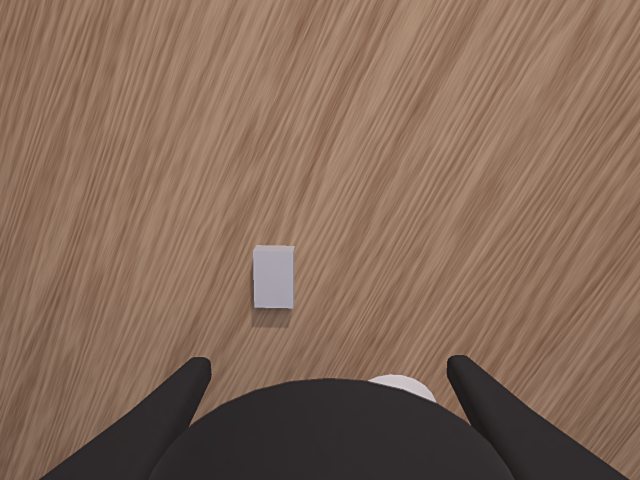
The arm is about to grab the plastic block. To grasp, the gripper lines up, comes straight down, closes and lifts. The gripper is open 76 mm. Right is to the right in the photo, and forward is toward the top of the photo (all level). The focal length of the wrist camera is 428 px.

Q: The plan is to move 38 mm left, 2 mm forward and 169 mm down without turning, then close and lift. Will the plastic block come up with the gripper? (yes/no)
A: no

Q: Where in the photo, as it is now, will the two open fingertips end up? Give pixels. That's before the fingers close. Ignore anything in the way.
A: [219, 235] and [327, 234]

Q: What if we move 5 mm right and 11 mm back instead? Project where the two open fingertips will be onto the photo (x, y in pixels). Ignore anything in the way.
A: [229, 398] and [461, 397]

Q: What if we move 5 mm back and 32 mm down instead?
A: [232, 337] and [423, 335]

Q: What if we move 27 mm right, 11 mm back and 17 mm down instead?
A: [299, 370] and [507, 368]

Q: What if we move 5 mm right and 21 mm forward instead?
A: [223, 307] and [469, 305]

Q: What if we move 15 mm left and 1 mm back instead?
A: [166, 369] and [401, 368]

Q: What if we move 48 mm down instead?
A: [239, 307] and [416, 306]

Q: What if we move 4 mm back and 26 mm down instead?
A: [229, 341] and [427, 340]
